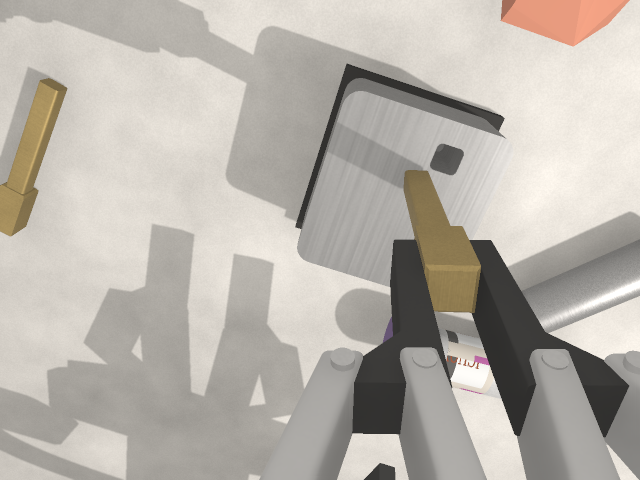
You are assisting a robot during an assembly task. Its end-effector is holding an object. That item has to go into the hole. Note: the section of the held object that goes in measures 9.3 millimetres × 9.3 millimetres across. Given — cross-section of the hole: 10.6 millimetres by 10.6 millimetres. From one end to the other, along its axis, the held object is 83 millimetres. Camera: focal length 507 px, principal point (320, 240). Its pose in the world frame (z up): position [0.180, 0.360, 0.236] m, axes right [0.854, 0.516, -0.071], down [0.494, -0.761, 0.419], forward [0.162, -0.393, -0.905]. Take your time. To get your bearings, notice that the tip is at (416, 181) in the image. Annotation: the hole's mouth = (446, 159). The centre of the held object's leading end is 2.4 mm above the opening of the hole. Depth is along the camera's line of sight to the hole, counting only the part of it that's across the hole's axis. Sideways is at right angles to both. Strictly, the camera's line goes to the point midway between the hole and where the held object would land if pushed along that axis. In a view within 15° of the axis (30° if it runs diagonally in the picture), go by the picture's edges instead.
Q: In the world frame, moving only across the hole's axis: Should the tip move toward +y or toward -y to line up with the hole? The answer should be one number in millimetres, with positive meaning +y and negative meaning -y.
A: 13.0
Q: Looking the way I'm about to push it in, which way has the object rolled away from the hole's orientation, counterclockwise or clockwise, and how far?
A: Counterclockwise, 18°.
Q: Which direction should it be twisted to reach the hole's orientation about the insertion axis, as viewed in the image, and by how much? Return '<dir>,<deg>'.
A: clockwise,18
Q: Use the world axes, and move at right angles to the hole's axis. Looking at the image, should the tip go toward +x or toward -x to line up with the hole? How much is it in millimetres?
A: 5.4 mm +x
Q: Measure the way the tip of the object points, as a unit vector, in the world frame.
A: [0.00, 0.00, -1.00]
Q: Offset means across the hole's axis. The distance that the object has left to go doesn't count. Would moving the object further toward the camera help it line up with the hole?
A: Yes
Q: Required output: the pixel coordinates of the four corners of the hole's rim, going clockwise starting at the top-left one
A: (439, 142), (465, 151), (454, 176), (428, 168)
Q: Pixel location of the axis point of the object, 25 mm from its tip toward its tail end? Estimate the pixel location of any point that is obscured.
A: (423, 204)
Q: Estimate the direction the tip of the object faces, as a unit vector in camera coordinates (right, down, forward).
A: [0.07, -0.42, 0.91]
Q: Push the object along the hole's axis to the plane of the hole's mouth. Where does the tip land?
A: (415, 179)
